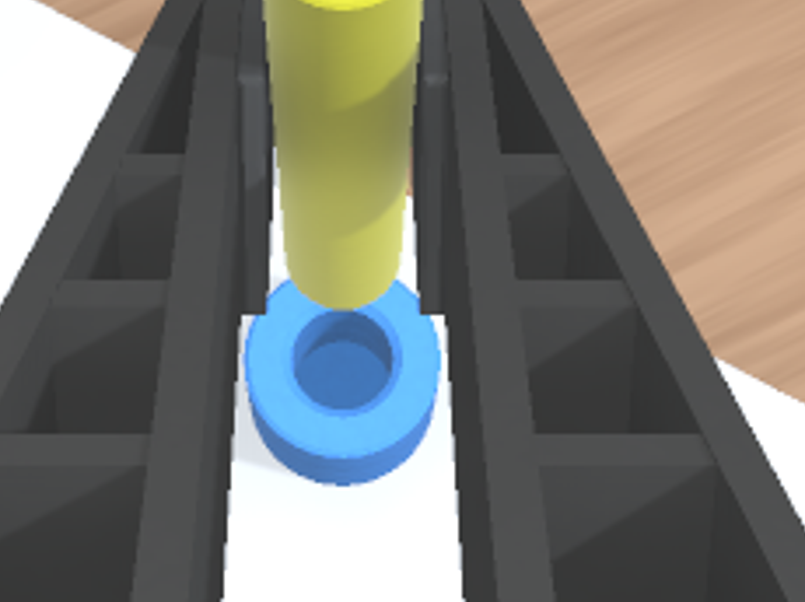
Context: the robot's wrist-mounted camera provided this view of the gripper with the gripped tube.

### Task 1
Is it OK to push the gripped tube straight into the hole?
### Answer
Yes. It's lined up and straight, so slide it straight in.
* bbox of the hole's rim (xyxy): [291, 307, 392, 407]
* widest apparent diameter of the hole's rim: 102 px
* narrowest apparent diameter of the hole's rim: 100 px
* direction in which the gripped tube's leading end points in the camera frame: [0.00, 0.40, 0.91]
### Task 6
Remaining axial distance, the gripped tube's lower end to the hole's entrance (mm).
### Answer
Unclear from nearly end-on: about 17 to 36 mm. A look from the side would help.
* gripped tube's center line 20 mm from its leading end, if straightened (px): [342, 159]
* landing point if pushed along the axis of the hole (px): [342, 356]
